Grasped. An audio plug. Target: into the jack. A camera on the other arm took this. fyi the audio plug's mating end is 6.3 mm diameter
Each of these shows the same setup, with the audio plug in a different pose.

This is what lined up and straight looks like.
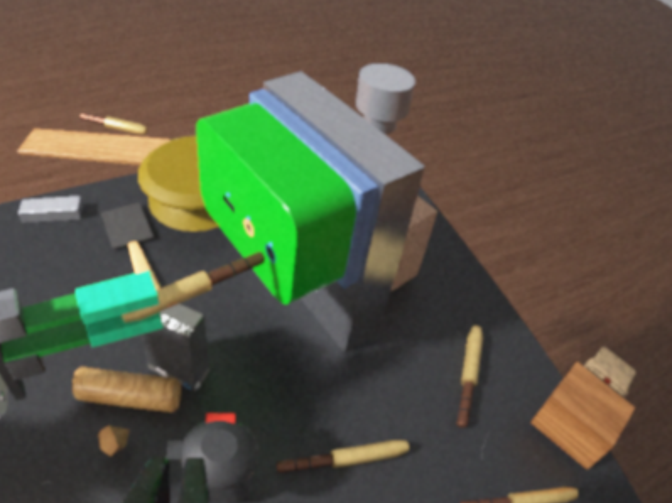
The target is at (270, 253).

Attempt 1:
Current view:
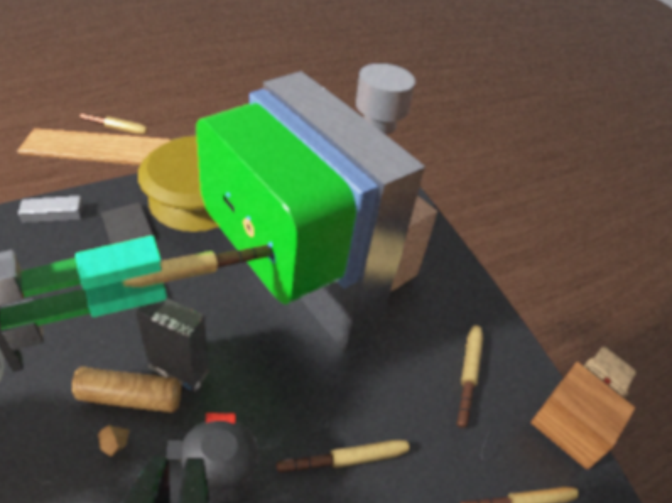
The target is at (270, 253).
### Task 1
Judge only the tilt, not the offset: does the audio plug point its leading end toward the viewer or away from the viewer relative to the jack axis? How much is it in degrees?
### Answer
Away, 8°
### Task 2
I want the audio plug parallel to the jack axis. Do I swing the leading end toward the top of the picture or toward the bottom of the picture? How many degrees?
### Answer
Up, 10°
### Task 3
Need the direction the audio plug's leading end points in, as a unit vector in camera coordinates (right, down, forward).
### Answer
[0.90, -0.15, 0.41]

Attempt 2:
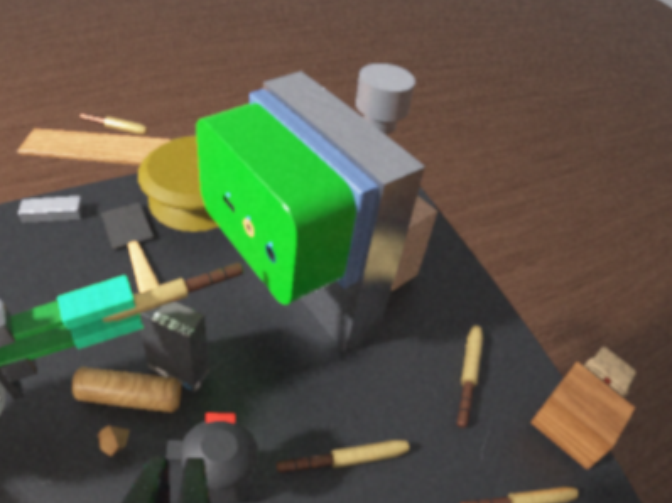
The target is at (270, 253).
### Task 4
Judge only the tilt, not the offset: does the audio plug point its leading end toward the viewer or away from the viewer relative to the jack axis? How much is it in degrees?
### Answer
Toward, 6°
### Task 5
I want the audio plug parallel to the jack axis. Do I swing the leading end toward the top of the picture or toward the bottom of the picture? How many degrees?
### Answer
Up, 4°
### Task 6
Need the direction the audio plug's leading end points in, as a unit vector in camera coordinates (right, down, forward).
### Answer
[0.93, -0.30, 0.21]

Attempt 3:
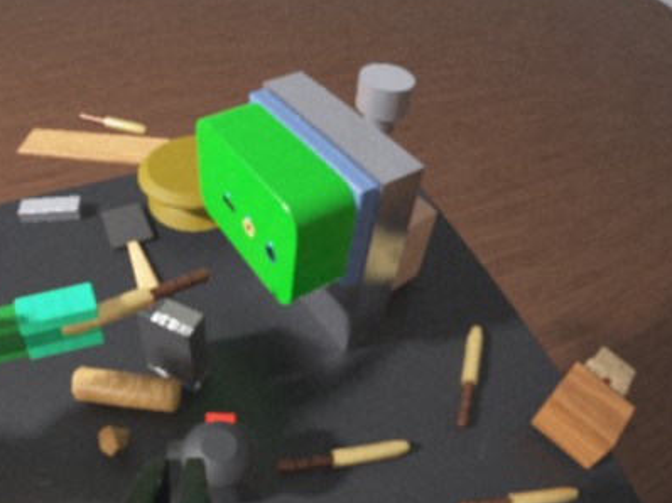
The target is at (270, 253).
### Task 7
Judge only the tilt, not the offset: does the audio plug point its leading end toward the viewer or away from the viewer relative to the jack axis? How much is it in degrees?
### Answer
Away, 3°
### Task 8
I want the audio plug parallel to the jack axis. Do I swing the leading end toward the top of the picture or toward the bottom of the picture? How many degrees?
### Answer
Up, 2°
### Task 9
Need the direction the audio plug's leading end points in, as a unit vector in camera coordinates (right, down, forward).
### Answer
[0.88, -0.31, 0.37]

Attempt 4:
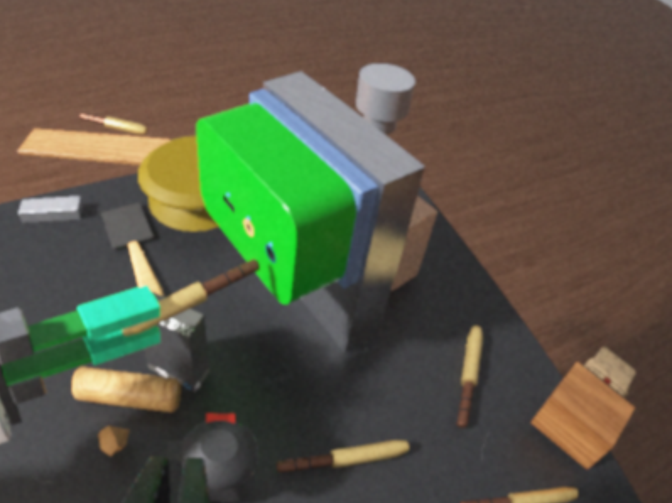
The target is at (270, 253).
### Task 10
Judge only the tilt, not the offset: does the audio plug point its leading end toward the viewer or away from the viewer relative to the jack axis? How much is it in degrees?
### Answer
Toward, 5°
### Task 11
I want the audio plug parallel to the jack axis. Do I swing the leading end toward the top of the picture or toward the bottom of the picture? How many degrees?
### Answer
Down, 3°
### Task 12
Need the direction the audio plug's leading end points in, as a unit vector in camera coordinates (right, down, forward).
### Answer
[0.88, -0.41, 0.23]

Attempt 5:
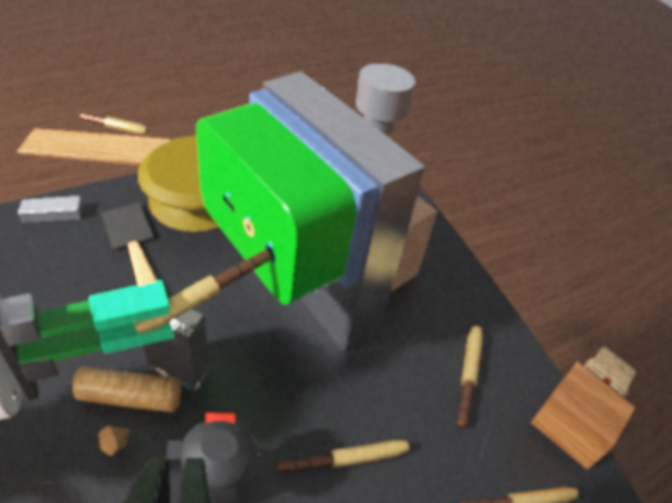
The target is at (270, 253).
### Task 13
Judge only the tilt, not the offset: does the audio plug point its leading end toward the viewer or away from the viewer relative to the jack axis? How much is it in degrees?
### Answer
Toward, 8°
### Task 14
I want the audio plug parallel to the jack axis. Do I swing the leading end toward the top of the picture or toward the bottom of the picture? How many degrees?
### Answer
Down, 6°
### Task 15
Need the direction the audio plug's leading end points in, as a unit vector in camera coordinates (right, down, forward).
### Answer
[0.86, -0.46, 0.19]

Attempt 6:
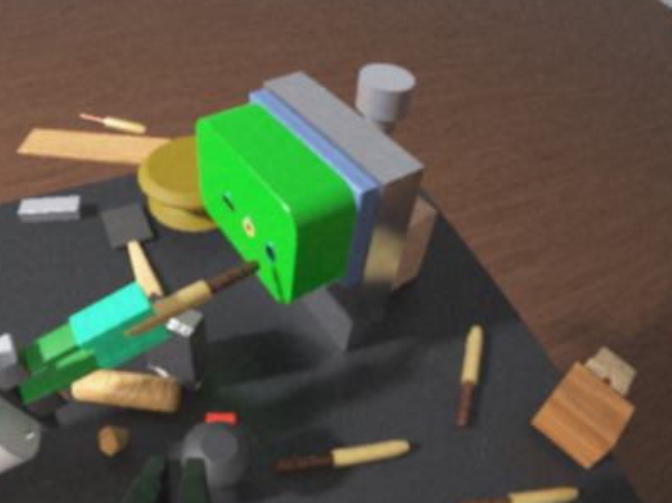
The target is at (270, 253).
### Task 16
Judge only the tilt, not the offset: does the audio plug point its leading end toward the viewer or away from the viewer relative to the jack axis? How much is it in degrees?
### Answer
Away, 8°
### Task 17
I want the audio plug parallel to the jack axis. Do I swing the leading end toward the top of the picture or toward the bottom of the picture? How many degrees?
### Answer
Down, 3°
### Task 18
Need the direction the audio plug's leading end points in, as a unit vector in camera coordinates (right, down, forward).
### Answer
[0.82, -0.36, 0.44]

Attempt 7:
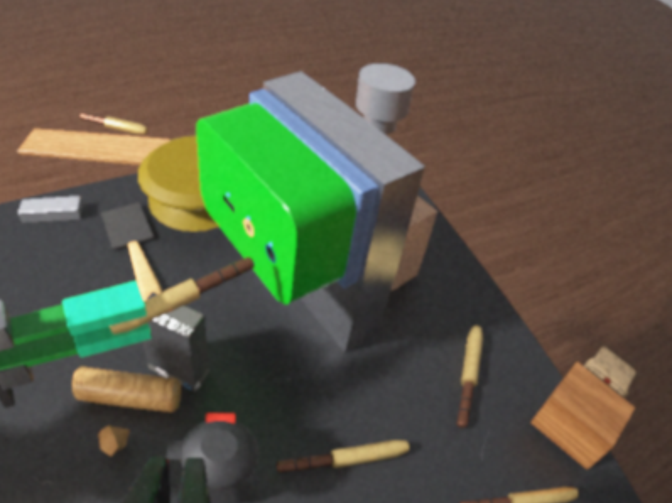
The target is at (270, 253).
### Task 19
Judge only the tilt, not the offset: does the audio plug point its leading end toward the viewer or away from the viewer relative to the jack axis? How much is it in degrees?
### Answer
Toward, 3°
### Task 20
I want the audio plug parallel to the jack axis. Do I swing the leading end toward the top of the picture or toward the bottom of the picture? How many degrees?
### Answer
Down, 2°
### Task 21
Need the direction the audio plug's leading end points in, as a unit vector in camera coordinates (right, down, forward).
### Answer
[0.88, -0.39, 0.27]
